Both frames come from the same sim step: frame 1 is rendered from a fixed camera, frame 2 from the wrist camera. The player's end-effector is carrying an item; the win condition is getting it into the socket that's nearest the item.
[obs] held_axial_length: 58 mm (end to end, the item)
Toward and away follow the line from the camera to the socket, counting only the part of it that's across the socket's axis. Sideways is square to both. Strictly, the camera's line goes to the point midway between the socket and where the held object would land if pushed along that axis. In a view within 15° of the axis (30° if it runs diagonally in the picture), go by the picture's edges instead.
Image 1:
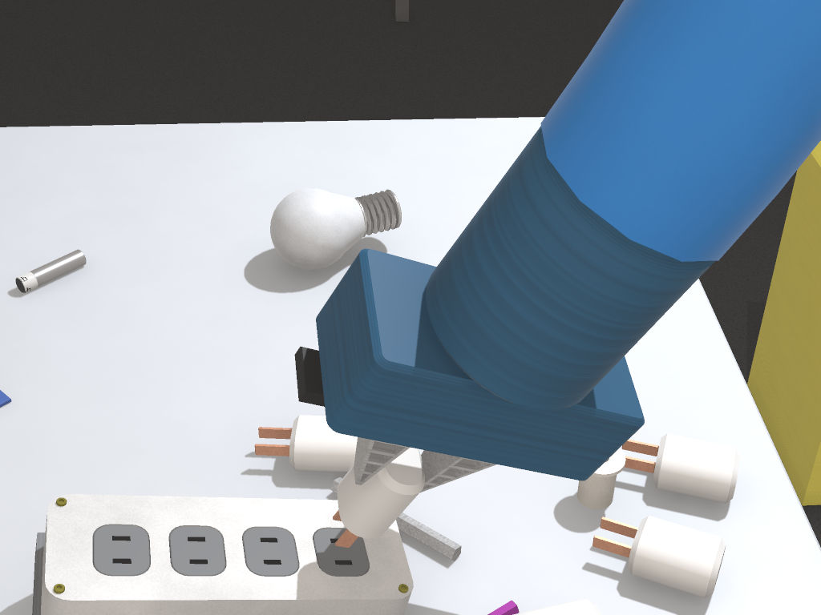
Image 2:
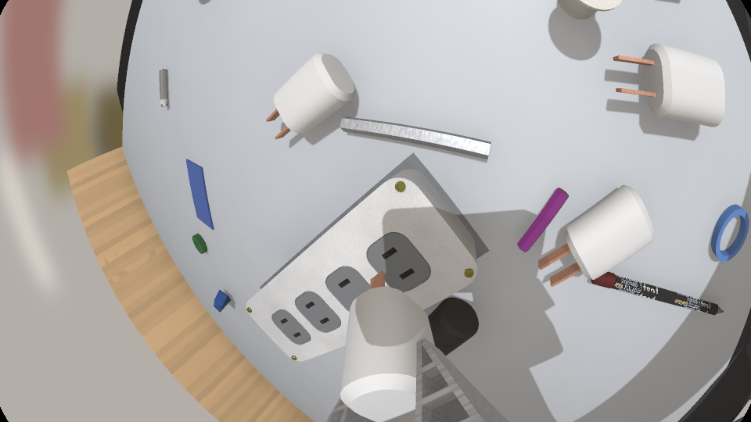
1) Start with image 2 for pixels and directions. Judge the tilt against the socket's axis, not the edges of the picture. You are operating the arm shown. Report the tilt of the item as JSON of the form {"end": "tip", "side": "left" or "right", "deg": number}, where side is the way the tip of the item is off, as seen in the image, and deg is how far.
{"end": "tip", "side": "left", "deg": 17.2}

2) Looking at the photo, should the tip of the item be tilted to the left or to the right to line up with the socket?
To the right.

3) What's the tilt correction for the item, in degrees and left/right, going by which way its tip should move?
17.2° right

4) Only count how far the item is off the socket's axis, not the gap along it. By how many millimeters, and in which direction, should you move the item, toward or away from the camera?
3.7 mm toward the camera

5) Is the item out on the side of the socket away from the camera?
Yes

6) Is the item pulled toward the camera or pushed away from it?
pushed
